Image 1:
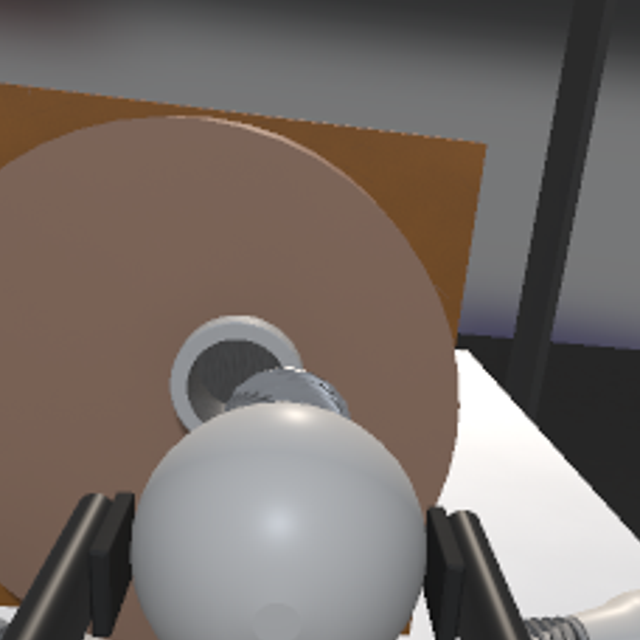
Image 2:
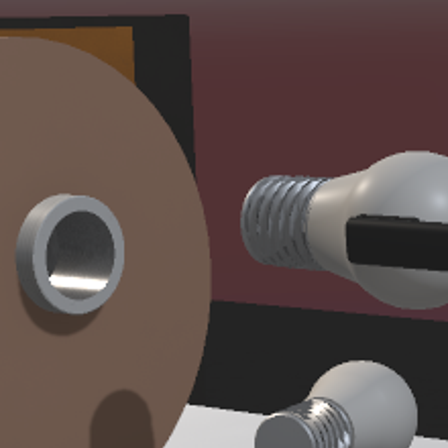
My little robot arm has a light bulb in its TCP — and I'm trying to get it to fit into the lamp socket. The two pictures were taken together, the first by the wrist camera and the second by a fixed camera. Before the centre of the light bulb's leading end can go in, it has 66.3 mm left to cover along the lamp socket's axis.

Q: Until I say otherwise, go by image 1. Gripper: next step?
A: Shift the light bulb 12 mm to the left and 13 mm away from the viewer. Then push it straight in.
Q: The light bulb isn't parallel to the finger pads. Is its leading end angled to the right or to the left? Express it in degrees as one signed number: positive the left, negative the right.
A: 0
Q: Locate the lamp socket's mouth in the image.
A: (237, 389)
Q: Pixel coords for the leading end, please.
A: (286, 429)
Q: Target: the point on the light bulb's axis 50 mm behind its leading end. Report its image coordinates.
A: (281, 539)
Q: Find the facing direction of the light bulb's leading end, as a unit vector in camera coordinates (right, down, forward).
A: [-0.06, -0.37, 0.93]
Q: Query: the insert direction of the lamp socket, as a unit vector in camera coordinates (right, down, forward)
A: [-0.06, -0.37, 0.93]
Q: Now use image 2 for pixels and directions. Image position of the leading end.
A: (269, 220)
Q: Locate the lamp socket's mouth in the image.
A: (80, 255)
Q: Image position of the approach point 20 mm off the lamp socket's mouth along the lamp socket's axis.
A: (126, 259)
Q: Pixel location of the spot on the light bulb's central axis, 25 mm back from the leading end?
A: (336, 225)
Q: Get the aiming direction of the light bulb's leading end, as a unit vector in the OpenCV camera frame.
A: [-0.77, -0.08, 0.63]
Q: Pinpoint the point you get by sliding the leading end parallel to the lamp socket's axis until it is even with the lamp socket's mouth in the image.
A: (110, 209)
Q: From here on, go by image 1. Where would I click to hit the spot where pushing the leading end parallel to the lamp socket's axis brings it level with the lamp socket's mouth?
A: (290, 347)
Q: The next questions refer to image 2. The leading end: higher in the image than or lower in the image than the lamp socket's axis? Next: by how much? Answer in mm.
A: Higher, 14 mm
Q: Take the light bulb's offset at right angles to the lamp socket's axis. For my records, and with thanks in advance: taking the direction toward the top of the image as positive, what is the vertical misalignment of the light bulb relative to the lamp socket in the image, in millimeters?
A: +14 mm
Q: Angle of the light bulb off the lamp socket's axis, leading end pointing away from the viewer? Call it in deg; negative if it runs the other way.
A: 0
